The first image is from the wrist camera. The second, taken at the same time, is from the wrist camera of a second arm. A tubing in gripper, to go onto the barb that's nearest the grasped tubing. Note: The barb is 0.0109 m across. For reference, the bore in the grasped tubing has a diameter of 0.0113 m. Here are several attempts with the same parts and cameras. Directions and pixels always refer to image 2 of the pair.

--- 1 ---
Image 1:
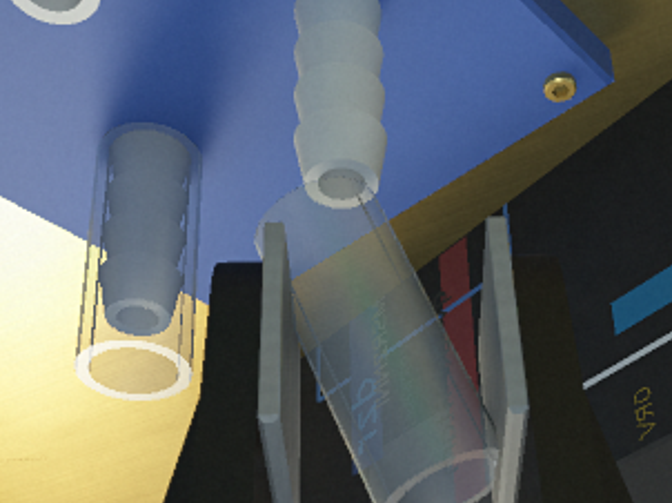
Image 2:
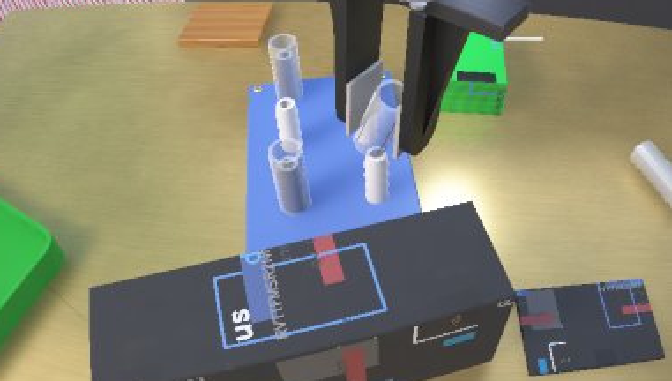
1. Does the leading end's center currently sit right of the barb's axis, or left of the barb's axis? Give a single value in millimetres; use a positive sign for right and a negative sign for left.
-2.4

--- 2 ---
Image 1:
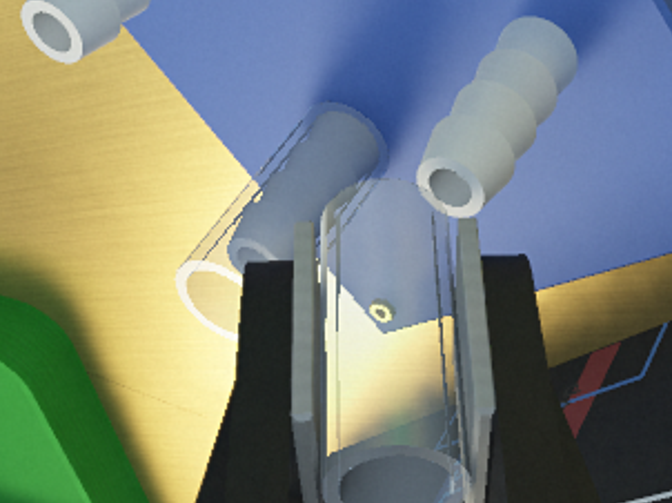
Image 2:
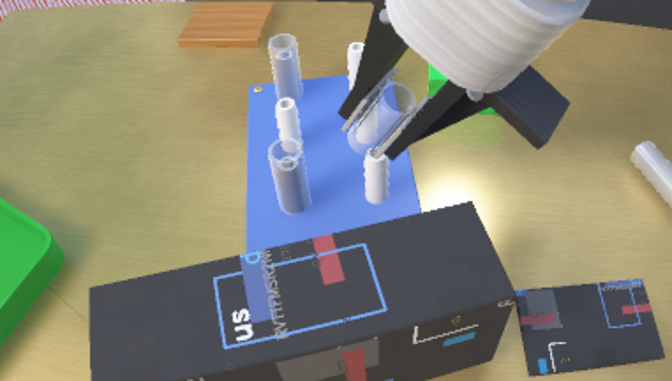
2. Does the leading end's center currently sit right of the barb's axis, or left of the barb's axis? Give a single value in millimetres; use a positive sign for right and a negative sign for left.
-4.9

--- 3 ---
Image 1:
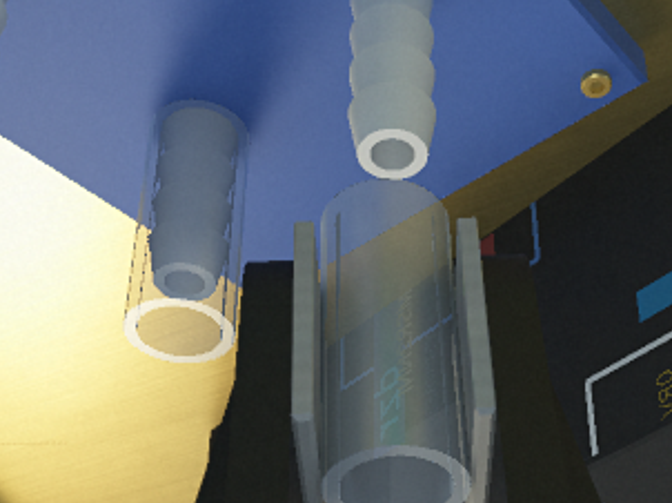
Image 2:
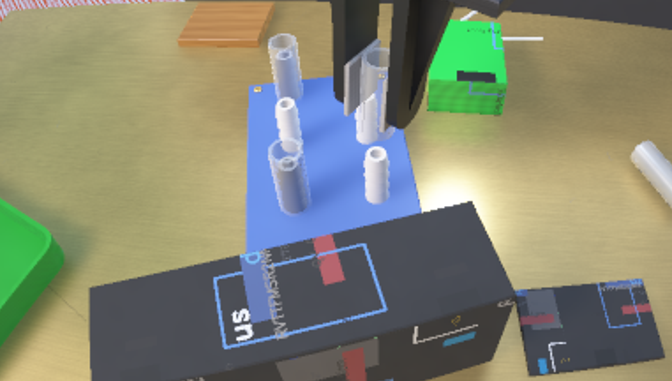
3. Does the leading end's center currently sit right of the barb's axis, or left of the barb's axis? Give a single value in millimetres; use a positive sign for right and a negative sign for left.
0.2
